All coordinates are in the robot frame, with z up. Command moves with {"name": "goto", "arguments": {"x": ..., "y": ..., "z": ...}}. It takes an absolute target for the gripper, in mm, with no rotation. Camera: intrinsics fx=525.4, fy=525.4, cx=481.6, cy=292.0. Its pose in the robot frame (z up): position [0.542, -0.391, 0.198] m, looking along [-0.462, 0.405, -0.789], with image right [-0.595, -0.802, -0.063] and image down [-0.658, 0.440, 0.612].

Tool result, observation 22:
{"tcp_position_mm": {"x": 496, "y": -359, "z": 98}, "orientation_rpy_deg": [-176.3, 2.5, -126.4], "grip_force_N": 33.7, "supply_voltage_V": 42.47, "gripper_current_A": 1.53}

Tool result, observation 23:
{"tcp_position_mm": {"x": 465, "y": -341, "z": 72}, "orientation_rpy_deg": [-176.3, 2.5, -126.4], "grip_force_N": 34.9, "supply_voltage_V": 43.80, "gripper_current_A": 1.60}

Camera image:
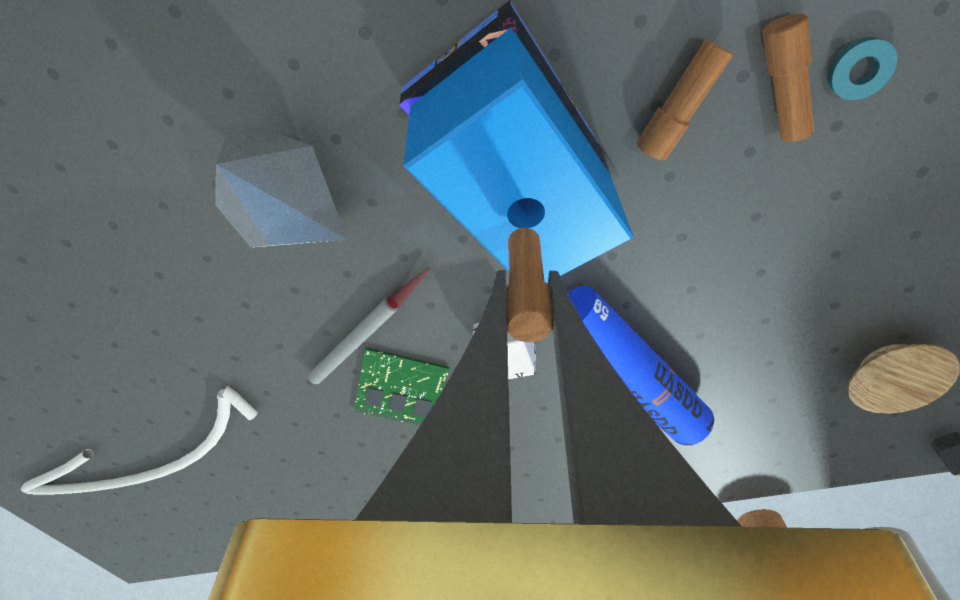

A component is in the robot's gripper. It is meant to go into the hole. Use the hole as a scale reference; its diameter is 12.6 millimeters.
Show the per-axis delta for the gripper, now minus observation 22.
{"x": -31, "y": 18, "z": -26}
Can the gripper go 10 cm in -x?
{"name": "goto", "arguments": {"x": 365, "y": -341, "z": 72}}
